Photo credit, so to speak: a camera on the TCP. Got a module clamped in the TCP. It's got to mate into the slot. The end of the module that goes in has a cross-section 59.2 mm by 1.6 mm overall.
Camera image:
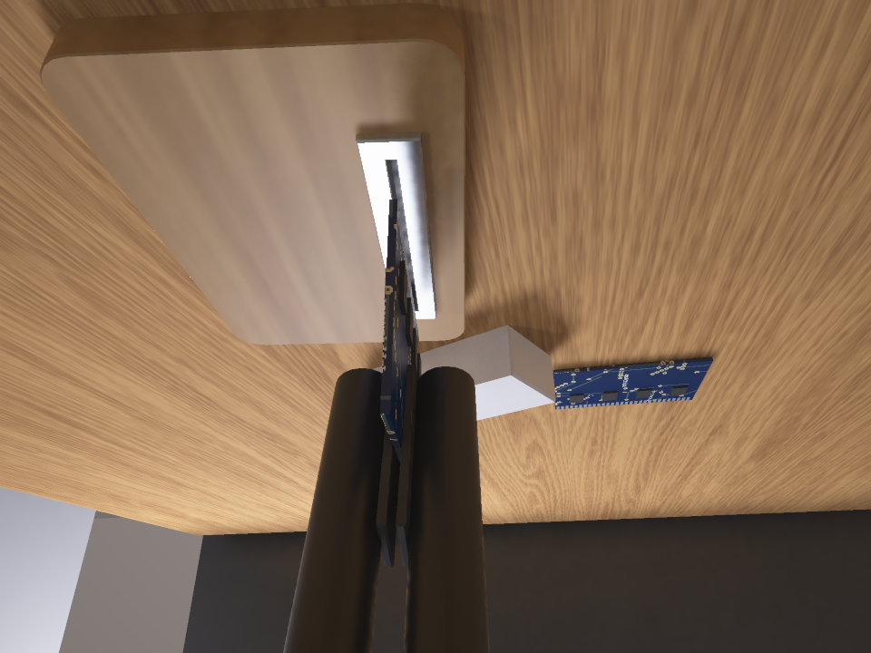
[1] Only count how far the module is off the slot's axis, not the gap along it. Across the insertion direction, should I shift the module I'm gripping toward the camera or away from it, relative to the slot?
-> I should shift it toward the camera.

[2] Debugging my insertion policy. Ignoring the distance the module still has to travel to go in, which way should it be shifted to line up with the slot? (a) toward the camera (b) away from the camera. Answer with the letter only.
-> a

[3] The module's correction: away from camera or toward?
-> Toward the camera.

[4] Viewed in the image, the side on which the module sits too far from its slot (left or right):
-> Right
